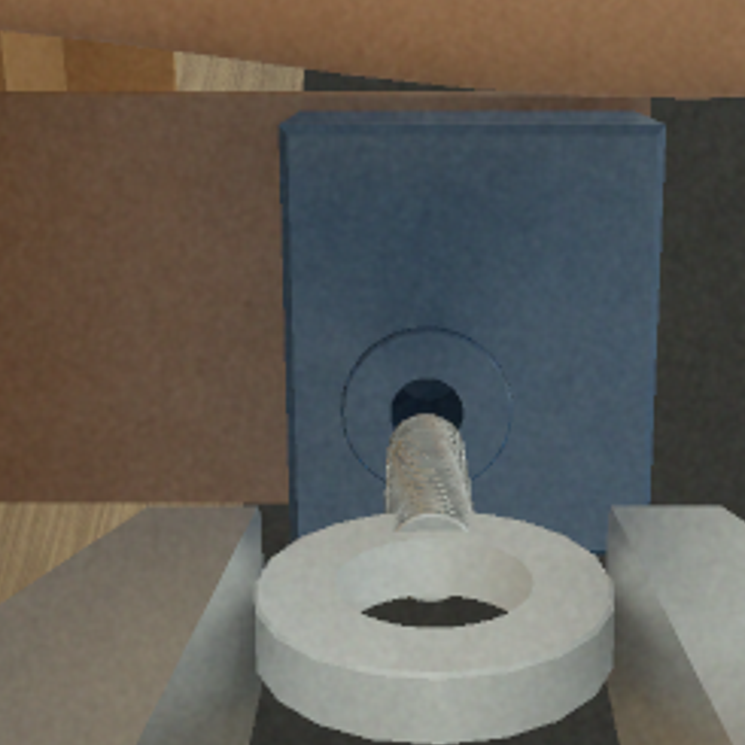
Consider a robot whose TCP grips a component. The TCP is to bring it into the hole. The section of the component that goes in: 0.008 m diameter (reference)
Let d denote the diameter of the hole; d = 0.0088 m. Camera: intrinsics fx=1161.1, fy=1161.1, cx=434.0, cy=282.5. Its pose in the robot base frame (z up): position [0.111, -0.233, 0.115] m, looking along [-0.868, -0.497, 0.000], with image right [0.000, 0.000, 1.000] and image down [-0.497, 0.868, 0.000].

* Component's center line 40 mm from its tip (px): (436, 645)
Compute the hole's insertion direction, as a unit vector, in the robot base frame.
[-0.74, -0.67, 0.00]
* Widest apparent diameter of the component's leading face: 74 px
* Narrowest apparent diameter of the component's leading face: 70 px
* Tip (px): (425, 449)
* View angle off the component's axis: 20 degrees
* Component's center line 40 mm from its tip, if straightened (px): (421, 654)
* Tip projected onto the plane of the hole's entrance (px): (426, 392)
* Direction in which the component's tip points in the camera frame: [-0.03, -0.20, 0.98]
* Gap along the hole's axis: 18.9 mm
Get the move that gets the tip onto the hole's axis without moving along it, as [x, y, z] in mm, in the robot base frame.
[-1.7, 1.9, 0.0]
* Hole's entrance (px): (426, 413)
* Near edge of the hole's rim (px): (427, 378)
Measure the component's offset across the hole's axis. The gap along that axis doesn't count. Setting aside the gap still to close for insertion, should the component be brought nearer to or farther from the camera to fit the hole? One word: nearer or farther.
farther
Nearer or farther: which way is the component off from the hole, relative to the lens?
Nearer
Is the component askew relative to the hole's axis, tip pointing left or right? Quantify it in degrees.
Left, 1 degree
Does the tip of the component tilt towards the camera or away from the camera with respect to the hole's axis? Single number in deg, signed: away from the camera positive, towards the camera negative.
1
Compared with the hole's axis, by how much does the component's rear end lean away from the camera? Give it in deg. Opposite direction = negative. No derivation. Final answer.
-1
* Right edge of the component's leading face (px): (462, 449)
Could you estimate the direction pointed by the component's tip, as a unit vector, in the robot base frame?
[-0.75, -0.66, -0.03]
